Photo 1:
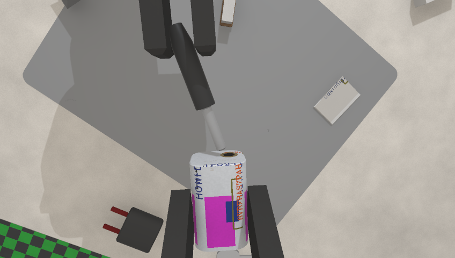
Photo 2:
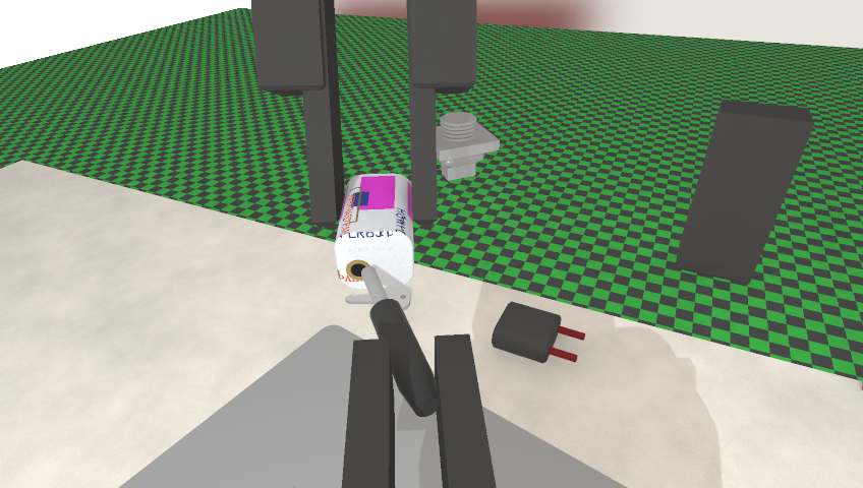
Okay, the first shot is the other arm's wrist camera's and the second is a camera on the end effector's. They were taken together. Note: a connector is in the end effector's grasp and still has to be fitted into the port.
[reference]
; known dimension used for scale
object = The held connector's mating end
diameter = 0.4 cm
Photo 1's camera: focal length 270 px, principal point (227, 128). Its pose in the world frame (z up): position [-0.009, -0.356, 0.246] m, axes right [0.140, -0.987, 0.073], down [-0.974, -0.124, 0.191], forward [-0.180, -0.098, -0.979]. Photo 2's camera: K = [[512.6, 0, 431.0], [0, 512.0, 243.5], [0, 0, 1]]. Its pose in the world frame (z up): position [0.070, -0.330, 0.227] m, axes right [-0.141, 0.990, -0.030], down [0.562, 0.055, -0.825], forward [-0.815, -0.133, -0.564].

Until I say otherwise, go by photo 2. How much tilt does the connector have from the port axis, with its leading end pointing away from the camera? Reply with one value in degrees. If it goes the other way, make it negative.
5
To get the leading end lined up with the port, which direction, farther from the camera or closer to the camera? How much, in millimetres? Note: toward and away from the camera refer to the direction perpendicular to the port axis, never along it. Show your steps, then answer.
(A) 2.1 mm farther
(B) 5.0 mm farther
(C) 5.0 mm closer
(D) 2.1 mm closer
Photo 2: leading end at (367, 271), port at (358, 270)
Photo 1: leading end at (221, 149), port at (228, 154)
Let g be the gap along the axis, d the offset away from photo 2's camera, and s the offset to the right in photo 2
s ≈ 2.5 mm
In photo 2 it looks 0.0 mm out along the axis: 0.61 g + 0.79 d - 0.01 s = 0.0
In photo 1 it looks 2.2 mm out along the axis: 0.96 g + 0.28 d + 0.04 s = 2.2
Solving: g = 2.8 mm, d = -2.1 mm
Answer: A
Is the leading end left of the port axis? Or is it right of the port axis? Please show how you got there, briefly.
Leading end at (367, 271), port at (358, 270)
Gap along the axis ≈ 2.8 mm
Pushed straight in, it lands at (368, 265)
Its miss has a component of 9.0 px right
Scale that way ≈ 3.65 px/mm
Offset = 9.0 / 3.65 = 2.5 mm
Answer: right
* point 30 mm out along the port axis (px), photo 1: (225, 78)
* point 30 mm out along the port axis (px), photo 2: (348, 349)
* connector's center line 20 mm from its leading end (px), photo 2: (387, 316)
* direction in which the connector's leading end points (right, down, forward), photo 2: [-0.34, -0.51, 0.79]
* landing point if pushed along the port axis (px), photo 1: (222, 156)
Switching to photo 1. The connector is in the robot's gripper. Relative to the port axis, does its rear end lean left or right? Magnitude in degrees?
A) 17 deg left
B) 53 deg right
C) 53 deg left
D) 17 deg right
A
